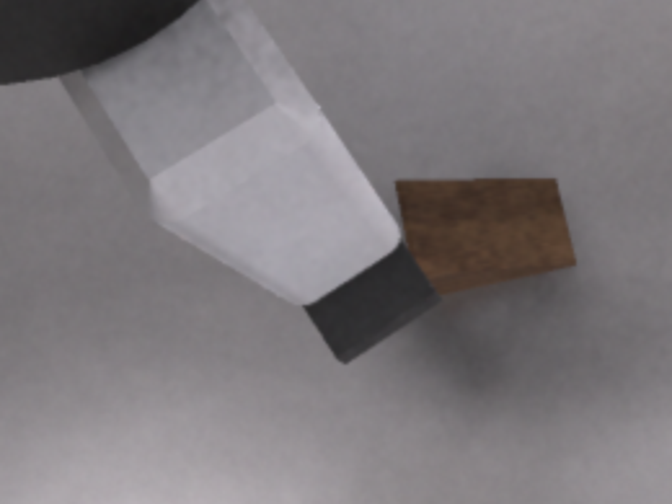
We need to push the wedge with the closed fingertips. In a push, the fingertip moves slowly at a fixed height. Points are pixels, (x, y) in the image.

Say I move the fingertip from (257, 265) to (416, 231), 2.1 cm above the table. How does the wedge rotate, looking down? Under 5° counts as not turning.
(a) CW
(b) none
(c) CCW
b
